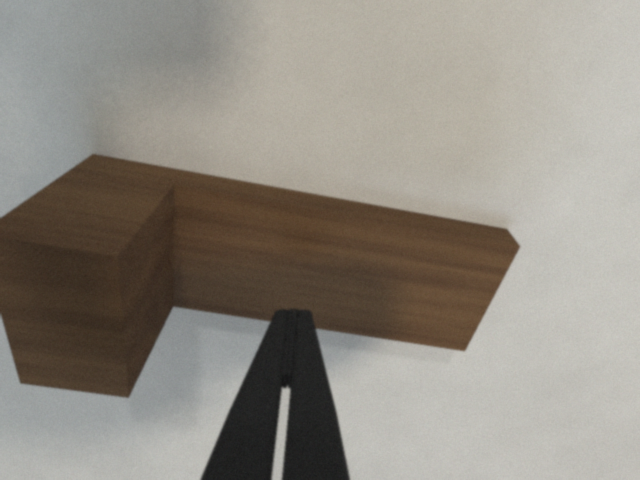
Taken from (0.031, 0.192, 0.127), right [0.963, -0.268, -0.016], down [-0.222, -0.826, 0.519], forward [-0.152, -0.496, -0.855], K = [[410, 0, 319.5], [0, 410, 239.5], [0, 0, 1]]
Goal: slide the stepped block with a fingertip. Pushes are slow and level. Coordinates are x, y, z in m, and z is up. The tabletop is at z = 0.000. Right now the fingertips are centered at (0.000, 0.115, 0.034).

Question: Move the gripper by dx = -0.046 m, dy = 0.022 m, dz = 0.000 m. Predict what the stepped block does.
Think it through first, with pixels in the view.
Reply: The push goes from (293, 314) to (120, 288).
In the view, it goes mostly left.
The center of mass is at (225, 268). Projected to the push's height, it's at (212, 303).
The push's line passes through the center of mass.
Pushing left, through the center of mass, slides it with almost no turn.
Answer: It slides along with almost no turn.
